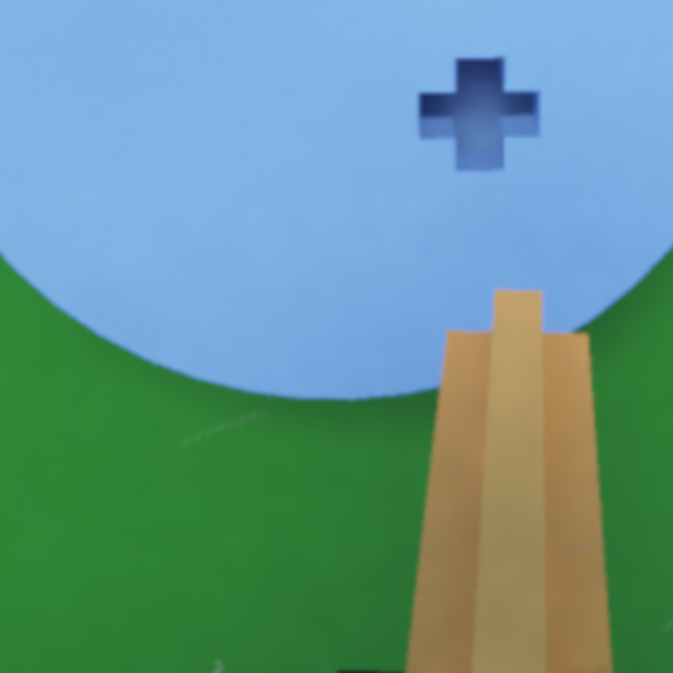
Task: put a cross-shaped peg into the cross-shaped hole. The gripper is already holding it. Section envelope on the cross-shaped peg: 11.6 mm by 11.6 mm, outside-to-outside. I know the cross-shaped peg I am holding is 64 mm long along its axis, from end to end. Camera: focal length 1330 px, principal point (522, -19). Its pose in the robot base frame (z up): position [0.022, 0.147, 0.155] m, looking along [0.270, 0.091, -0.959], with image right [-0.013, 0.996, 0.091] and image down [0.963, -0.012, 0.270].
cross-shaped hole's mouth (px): (479, 115)
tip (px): (516, 351)
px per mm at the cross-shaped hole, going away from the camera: 8.7
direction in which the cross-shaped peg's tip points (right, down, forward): [0.01, -0.28, 0.96]
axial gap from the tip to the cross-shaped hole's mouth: 35.9 mm
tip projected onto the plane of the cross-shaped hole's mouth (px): (488, 174)
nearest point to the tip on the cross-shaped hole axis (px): (506, 276)
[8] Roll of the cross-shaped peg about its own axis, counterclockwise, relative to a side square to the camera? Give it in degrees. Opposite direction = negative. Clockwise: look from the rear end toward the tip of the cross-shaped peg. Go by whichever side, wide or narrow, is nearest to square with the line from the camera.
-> 0
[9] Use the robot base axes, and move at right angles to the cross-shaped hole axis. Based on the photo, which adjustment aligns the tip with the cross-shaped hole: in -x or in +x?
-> -x
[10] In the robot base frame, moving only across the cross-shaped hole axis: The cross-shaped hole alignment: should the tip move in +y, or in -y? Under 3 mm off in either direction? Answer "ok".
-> ok
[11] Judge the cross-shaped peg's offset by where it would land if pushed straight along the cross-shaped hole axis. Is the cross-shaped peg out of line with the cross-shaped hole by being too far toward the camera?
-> No
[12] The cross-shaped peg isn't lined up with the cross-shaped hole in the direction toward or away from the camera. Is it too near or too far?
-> Too far
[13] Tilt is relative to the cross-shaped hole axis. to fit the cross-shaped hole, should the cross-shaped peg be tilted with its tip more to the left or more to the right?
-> left
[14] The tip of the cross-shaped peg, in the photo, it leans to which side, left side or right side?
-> right
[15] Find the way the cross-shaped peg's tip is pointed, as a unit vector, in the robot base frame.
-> [-0.01, 0.10, -1.00]
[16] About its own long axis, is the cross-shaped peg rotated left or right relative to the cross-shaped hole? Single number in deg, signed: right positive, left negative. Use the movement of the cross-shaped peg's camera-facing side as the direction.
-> 1
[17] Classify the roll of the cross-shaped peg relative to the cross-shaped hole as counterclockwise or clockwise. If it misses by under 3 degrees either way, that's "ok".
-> ok
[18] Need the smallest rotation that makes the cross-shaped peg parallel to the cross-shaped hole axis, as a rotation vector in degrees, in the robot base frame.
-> [-6, 0, 0]
